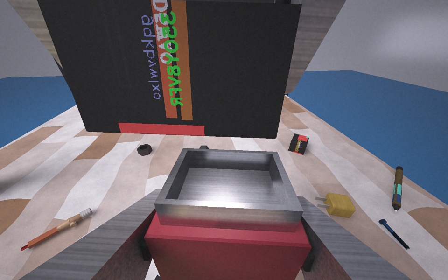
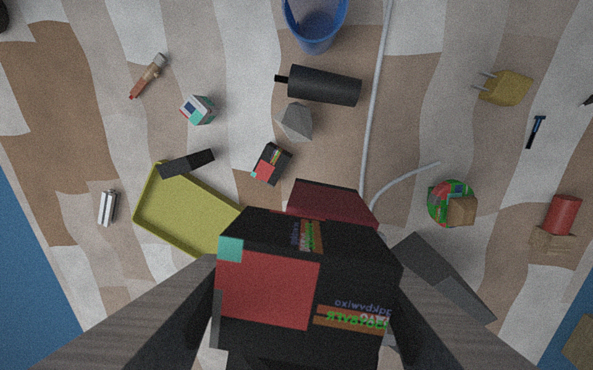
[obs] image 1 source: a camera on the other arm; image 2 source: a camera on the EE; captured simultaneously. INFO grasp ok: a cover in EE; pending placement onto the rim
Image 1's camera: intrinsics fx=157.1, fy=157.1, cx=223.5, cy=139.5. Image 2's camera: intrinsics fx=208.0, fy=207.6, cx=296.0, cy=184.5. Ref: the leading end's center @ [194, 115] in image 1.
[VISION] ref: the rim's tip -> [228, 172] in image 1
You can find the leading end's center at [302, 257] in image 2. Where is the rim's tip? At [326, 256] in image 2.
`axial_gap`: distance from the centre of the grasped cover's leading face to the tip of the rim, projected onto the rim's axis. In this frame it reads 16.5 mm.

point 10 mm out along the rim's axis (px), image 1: [229, 146]
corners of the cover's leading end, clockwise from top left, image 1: [86, 132], [150, 102], [254, 105], [276, 139]
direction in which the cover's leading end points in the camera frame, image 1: [-0.03, 0.90, 0.43]
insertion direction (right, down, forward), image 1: [-0.01, 0.87, 0.49]
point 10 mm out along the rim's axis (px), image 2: [327, 271]
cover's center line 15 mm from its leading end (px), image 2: [300, 285]
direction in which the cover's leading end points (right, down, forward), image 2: [0.05, -0.20, 0.98]
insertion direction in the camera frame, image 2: [0.08, -0.26, 0.96]
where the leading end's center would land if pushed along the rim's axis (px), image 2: [304, 235]
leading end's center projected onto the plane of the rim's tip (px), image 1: [198, 156]

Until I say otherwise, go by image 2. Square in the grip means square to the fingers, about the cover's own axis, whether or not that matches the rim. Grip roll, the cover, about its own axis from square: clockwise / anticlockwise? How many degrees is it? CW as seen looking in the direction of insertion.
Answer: 7.5 degrees clockwise

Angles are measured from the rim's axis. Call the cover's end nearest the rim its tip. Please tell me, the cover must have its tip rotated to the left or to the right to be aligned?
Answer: To the right.

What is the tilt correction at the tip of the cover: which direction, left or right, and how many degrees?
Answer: Right, 1.5°

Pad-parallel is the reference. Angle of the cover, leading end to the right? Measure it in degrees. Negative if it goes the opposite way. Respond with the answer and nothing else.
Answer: 0.4

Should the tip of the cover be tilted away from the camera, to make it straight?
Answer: No

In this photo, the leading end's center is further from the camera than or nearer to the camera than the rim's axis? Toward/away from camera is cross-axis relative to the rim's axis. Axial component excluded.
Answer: nearer

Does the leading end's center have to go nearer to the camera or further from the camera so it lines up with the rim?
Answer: further

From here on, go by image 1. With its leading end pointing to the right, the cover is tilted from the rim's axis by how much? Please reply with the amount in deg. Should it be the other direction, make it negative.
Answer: -1.3
